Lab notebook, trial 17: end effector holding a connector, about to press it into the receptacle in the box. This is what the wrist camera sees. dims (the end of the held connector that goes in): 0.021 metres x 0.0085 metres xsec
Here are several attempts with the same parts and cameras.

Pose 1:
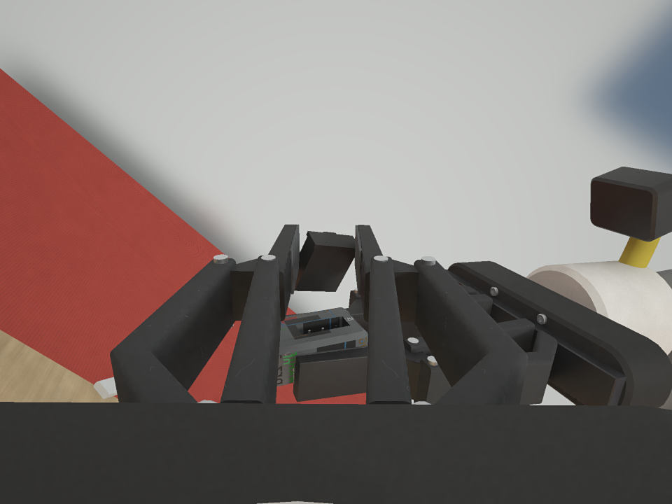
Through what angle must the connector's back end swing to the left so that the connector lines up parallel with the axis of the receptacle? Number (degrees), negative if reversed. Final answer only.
22
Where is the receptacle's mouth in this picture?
(322, 325)
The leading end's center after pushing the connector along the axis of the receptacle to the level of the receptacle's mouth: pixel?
(312, 310)

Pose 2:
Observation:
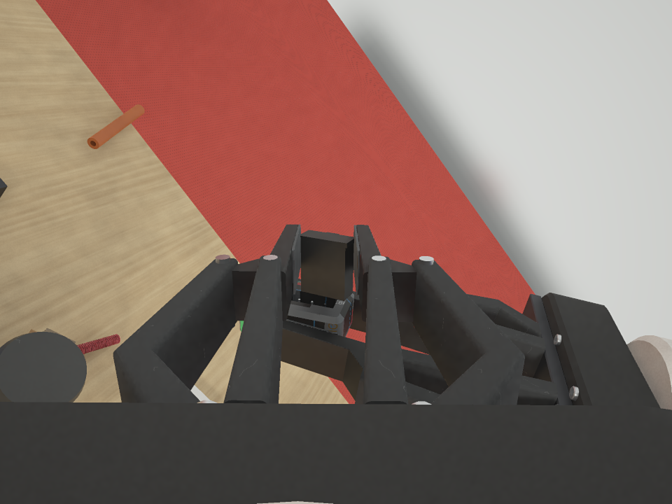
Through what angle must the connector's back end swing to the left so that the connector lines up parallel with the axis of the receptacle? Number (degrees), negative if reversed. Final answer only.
-2
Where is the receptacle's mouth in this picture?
(312, 298)
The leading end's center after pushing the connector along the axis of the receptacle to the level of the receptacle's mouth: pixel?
(326, 300)

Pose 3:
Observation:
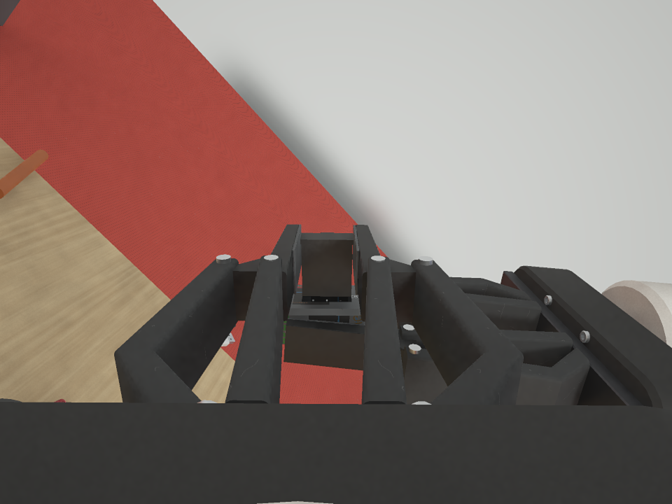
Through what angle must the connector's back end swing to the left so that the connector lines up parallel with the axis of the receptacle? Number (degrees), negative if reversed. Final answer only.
0
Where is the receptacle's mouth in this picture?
(326, 297)
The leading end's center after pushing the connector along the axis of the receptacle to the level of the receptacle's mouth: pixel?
(326, 297)

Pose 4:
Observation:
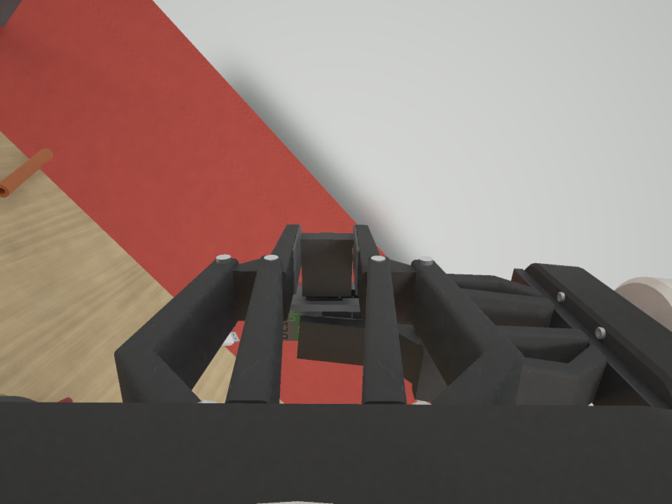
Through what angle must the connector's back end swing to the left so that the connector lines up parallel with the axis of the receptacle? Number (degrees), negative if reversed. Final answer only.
0
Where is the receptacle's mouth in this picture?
(339, 293)
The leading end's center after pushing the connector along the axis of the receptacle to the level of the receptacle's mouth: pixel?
(326, 293)

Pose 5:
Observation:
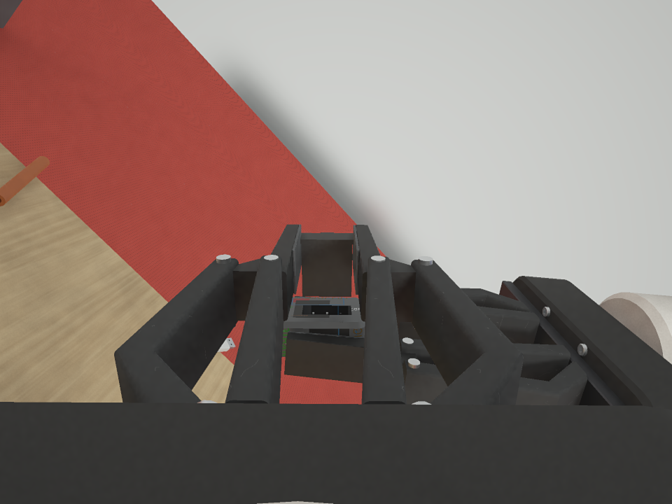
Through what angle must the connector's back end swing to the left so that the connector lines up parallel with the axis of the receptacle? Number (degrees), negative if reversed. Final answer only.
0
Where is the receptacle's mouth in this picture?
(327, 309)
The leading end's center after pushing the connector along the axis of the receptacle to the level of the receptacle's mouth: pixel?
(327, 309)

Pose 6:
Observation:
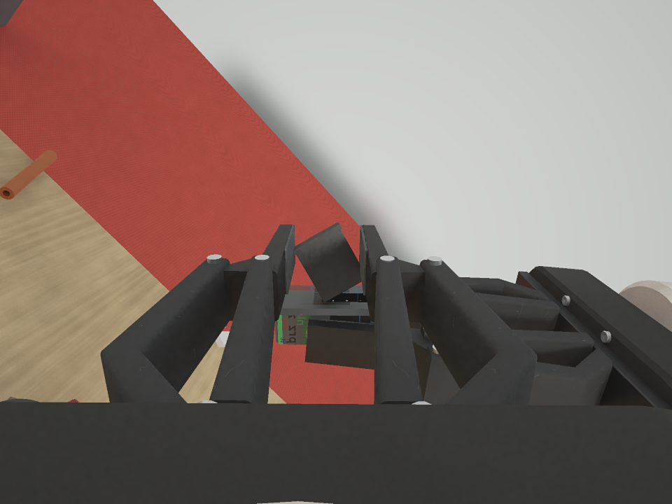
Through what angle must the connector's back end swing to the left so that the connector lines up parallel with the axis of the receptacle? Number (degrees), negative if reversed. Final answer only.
-30
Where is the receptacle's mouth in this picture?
(346, 297)
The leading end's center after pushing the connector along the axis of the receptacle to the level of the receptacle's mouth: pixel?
(344, 300)

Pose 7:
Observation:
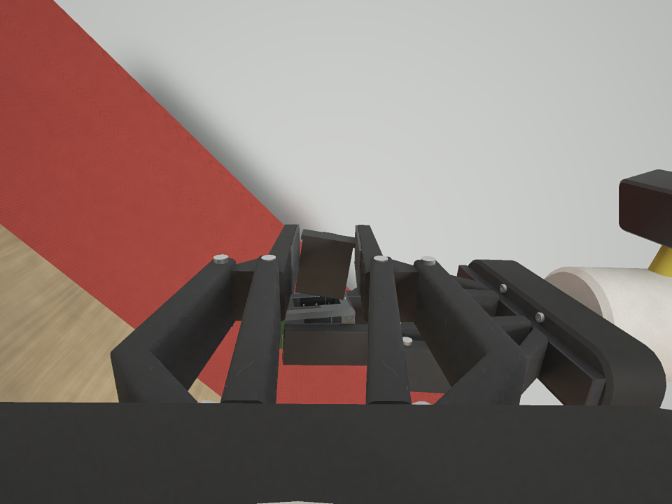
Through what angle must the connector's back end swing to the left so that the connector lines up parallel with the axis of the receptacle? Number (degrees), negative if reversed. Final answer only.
9
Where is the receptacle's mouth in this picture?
(316, 301)
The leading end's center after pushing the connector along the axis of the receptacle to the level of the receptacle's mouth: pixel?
(319, 313)
